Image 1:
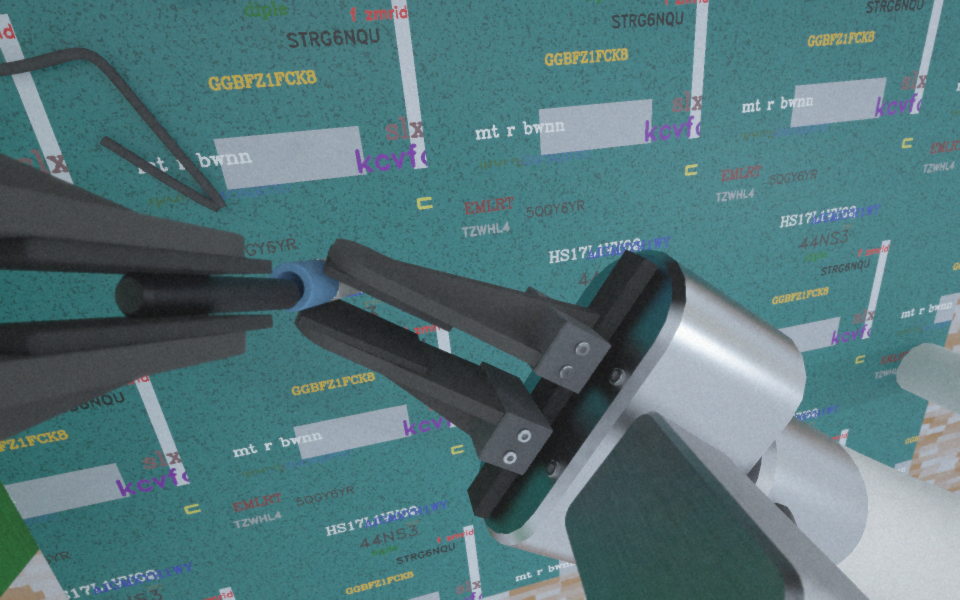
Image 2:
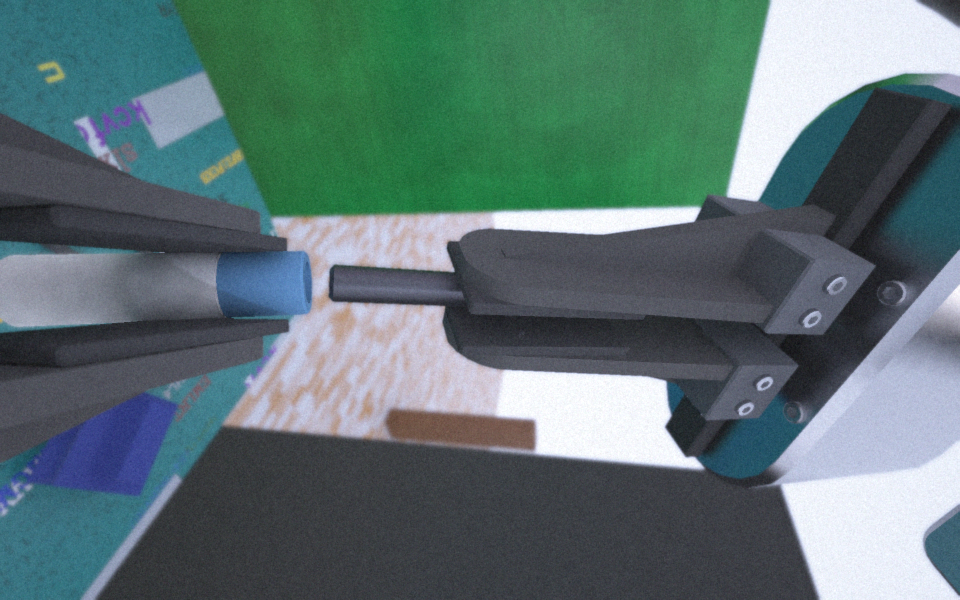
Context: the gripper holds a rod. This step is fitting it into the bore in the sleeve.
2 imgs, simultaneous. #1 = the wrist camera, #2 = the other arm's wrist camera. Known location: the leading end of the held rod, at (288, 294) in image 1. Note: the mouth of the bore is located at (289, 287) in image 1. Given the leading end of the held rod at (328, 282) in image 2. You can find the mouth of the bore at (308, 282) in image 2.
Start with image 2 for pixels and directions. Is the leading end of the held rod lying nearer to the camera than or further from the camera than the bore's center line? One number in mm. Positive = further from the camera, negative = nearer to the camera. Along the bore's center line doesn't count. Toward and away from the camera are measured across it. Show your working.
Image 2: tip at (328, 282), bore at (308, 282)
Image 1: tip at (288, 294), bore at (289, 287)
Let g be the gap along the axis, d the offset away from image 2's camera, and s the offset downward in image 2
s ≈ 0.2 mm
In image 2 it looks 3.5 mm out along the axis: 0.99 g + 0.15 d = 3.5
In image 1 it looks 1.4 mm across the axis (down is positive): -0.67 d - 0.74 s = 1.4
Solving: g = 3.9 mm, d = -2.3 mm
Answer: -2.3
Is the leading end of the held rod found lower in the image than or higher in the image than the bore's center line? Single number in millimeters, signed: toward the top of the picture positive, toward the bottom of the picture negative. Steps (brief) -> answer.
Tip at (328, 282), bore at (308, 282)
Gap along the axis ≈ 3.8 mm
Pushed straight in, it lands at (306, 283)
Its miss has a component of 0.9 px toward the bottom of the picture
Scale that way ≈ 5.54 px/mm
Offset = 0.9 / 5.54 = 0.2 mm
Answer: -0.2
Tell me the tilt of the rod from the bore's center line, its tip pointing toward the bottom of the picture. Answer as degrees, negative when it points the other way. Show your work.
Tip at (328, 282)
20 mm back along its center line: (437, 288)
If it were straight, that would be at (439, 279)
The difference has a component of 8.8 px toward the bottom of the picture
At about 5.23 px/mm, that's 8.8 / 5.23 = 1.7 mm
Its tail end leans asin(1.7 / 20) = 5° that way, so its tip points toward the top of the picture
Answer: -5
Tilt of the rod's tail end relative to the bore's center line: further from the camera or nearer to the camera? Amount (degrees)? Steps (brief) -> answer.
If it were straight, the rod would be seen about 84° from end-on
It's seen about 90° from end-on
Its tail end leans 90 - 84 = 6° further from the camera, so its tip points nearer to the camera
Answer: Further, 6 degrees
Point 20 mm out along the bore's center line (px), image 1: (229, 299)
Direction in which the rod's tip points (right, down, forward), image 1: [0.21, -0.02, 0.98]
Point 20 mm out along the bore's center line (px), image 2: (417, 279)
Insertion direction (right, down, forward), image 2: [-0.98, 0.04, -0.21]
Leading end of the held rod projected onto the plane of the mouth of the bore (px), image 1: (297, 291)
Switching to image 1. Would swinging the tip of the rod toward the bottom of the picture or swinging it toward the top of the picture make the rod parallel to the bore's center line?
Up
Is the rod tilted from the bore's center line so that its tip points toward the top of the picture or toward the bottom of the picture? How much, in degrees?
Down, 7 degrees
